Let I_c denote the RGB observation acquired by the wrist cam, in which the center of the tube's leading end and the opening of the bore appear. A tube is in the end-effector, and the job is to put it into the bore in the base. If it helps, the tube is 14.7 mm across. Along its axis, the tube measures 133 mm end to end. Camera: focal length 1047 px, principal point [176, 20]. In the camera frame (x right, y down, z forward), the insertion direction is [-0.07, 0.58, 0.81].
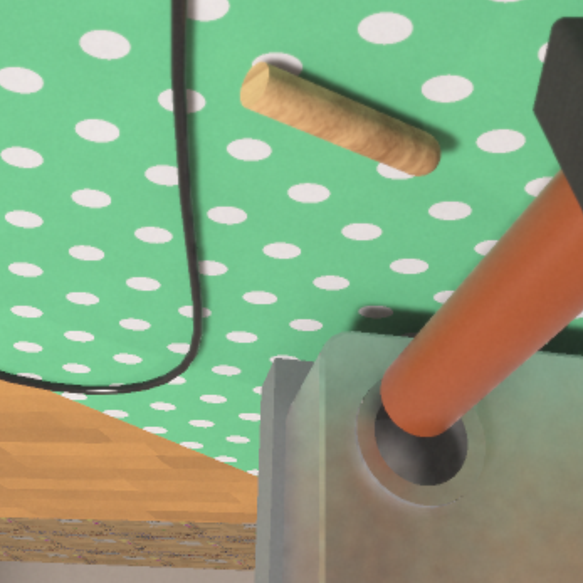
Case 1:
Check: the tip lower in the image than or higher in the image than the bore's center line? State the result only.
higher
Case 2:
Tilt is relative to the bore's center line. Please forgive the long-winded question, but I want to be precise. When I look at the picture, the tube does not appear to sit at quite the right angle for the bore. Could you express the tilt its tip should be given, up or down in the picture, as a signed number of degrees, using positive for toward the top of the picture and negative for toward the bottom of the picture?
+2°
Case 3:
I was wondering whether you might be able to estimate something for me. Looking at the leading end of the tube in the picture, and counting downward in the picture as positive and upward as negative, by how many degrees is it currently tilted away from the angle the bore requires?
+2°
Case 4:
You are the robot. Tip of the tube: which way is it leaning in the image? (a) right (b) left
b
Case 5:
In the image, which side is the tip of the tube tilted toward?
Left
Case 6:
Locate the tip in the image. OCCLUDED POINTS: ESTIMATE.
[419, 396]
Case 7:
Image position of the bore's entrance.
[421, 435]
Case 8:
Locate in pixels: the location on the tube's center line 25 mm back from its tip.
[467, 347]
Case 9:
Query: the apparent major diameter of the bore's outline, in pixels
103
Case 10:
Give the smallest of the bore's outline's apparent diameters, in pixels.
87
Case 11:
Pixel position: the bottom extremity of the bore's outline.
[427, 485]
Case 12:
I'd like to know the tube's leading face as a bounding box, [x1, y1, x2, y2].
[380, 357, 457, 436]
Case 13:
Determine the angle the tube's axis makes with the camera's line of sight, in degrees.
27
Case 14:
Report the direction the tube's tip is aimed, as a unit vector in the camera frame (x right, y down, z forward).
[-0.14, 0.60, 0.78]
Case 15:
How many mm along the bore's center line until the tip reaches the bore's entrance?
5 mm
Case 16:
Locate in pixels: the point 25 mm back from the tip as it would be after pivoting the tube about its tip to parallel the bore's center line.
[458, 352]
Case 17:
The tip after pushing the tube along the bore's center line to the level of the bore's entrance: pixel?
[412, 403]
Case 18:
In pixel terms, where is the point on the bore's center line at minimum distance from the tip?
[428, 428]
